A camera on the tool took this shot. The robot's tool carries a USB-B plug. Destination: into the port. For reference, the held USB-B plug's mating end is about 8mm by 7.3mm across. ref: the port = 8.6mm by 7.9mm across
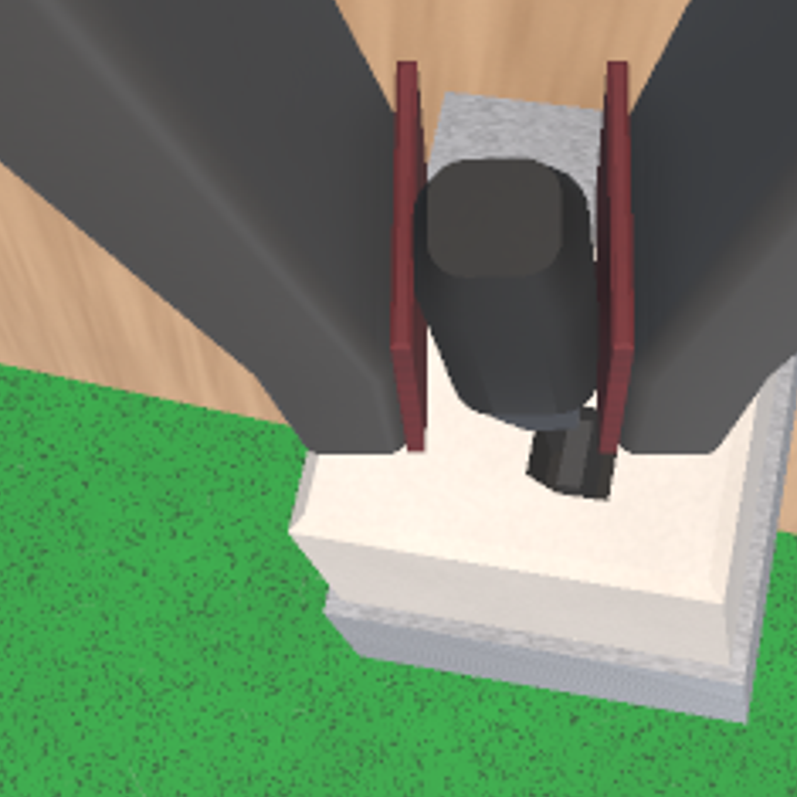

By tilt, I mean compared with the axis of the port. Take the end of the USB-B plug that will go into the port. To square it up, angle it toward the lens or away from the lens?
Toward the lens
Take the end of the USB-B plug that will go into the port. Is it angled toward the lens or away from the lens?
Away from the lens
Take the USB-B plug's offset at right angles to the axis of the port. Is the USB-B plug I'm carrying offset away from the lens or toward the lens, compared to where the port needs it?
It's offset away from the lens.
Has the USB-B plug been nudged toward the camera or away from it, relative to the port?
Away from it
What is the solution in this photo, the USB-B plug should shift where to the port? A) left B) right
B
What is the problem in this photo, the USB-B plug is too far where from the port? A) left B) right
A
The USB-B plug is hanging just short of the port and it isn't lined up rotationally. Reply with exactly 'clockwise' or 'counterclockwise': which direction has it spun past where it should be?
counterclockwise
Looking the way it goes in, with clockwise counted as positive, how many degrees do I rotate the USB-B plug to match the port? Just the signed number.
+11
